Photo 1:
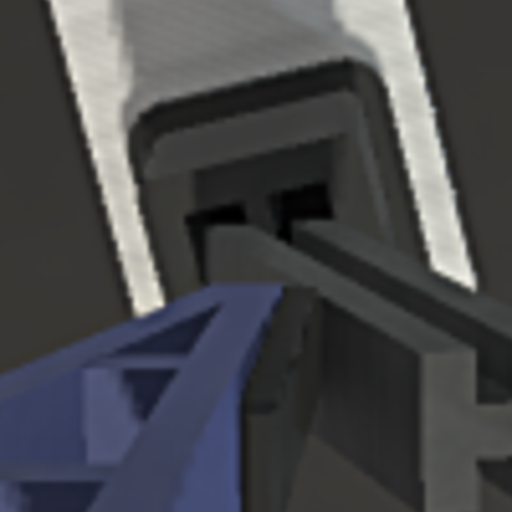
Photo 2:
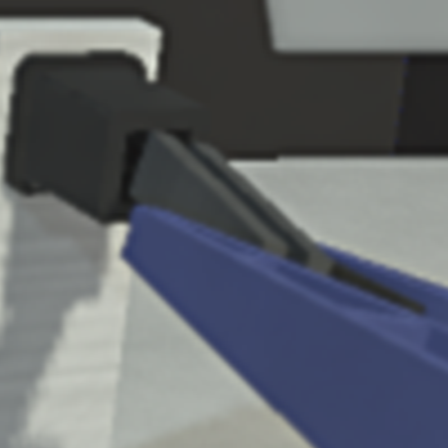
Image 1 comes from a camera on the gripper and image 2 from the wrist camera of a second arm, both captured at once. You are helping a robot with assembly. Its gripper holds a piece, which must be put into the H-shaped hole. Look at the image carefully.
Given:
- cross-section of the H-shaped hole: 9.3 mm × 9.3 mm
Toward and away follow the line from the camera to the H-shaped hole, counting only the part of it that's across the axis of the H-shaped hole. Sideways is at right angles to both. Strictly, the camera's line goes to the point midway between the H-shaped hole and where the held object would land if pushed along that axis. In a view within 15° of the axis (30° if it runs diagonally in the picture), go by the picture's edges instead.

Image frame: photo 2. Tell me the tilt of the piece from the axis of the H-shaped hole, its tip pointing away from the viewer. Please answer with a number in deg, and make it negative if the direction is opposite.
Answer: 15
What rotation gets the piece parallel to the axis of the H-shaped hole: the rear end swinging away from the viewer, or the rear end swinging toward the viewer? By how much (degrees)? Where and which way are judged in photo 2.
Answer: 15° away
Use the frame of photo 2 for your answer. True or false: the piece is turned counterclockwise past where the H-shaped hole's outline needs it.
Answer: False
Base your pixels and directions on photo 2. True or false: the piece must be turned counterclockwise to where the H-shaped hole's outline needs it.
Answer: True
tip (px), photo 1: (272, 288)
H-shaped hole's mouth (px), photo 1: (272, 267)
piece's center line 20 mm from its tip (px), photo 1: (357, 340)
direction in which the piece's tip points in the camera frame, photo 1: [-0.32, -0.17, 0.93]
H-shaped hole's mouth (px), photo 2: (155, 166)
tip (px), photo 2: (171, 169)
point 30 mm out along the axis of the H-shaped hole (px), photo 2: (287, 239)
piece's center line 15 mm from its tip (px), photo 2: (204, 203)
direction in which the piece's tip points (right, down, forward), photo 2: [-0.38, -0.20, 0.91]
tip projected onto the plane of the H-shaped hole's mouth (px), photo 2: (156, 161)
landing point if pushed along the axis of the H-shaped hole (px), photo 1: (274, 276)
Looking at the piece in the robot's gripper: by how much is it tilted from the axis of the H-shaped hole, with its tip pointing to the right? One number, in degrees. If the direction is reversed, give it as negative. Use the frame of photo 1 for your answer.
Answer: -16
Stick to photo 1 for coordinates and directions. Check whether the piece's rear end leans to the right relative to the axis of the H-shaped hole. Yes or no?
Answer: yes
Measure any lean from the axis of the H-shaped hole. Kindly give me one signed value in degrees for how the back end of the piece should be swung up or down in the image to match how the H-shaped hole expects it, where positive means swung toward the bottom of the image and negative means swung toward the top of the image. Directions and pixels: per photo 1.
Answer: +3°
